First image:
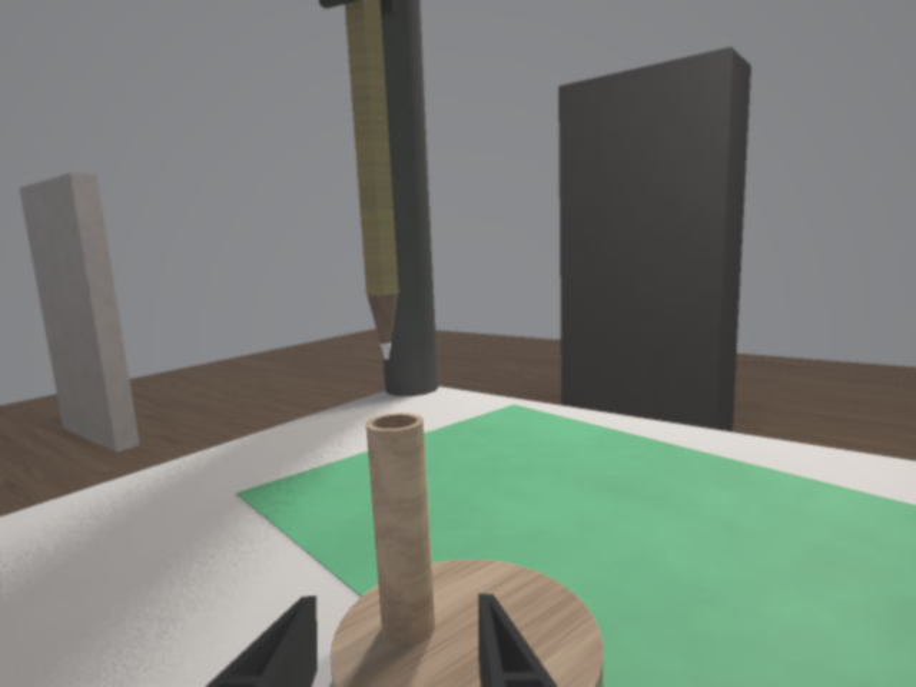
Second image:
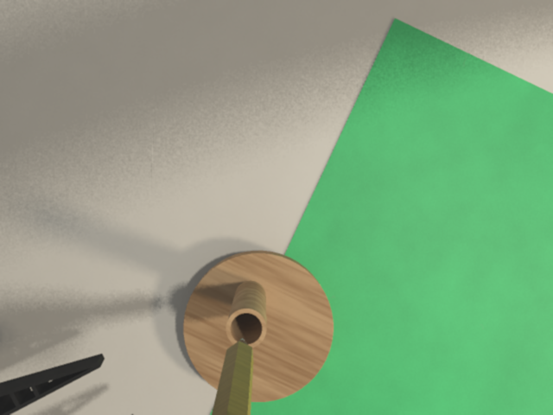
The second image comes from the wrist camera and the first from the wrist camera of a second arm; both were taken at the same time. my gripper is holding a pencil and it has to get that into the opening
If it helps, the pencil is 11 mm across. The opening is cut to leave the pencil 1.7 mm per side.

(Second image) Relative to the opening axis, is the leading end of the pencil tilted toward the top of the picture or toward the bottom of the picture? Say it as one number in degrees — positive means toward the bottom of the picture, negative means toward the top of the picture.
0

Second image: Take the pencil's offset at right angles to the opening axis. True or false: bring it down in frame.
True

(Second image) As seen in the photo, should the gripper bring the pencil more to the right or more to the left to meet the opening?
It should bring it more to the right.

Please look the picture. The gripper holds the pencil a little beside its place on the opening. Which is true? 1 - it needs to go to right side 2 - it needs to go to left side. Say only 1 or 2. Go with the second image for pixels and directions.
1
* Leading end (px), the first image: (386, 358)
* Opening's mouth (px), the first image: (394, 421)
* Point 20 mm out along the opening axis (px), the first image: (390, 360)
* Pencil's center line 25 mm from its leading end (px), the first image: (381, 278)
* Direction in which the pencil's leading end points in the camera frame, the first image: [0.05, 0.98, 0.19]
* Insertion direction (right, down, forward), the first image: [0.05, 0.98, 0.19]
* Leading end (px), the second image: (242, 339)
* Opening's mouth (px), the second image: (246, 328)
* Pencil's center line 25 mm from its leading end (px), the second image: (239, 359)
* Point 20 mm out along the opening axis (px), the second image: (244, 341)
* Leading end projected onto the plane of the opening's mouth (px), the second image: (244, 327)
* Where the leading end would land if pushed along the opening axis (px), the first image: (391, 422)
